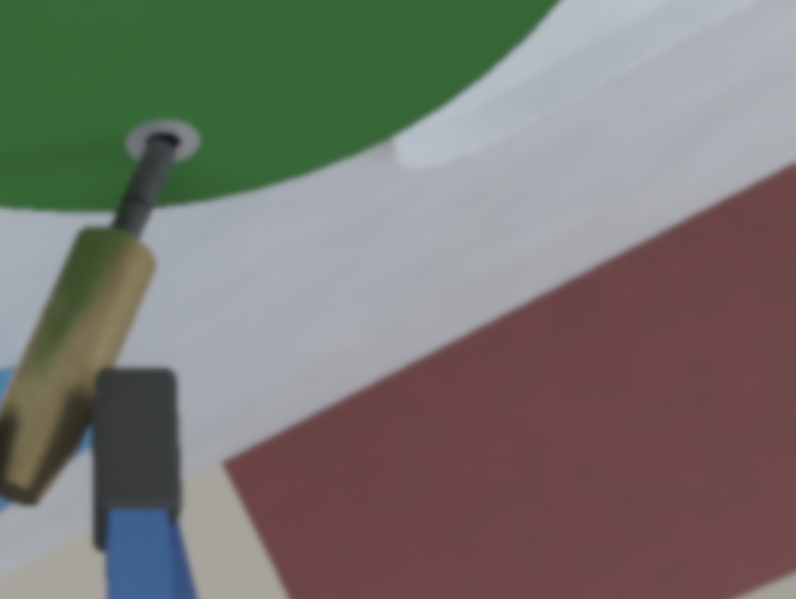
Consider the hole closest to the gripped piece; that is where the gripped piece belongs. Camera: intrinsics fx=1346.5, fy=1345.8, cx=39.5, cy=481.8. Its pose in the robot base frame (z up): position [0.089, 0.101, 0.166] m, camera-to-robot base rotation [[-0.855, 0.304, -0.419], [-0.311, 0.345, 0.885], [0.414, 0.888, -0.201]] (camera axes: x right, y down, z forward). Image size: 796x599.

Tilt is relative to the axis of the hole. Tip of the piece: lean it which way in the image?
Left
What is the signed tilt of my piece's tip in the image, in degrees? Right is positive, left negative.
22°
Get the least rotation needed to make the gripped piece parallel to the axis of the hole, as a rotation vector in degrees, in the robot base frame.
[6, -21, -3]
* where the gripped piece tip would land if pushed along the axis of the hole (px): (162, 142)
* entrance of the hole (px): (162, 142)
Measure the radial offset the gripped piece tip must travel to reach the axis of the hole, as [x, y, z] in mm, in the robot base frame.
[0.0, 0.0, 0.0]
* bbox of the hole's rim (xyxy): [143, 131, 181, 153]
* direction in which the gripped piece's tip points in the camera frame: [0.37, -0.86, 0.34]
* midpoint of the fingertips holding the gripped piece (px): (39, 396)
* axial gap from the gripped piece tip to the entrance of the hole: 0.6 mm
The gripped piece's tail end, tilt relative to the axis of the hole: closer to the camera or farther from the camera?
closer
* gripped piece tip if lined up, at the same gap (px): (162, 147)
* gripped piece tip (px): (162, 147)
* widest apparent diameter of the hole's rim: 37 px
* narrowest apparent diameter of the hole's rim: 22 px
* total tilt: 22 degrees
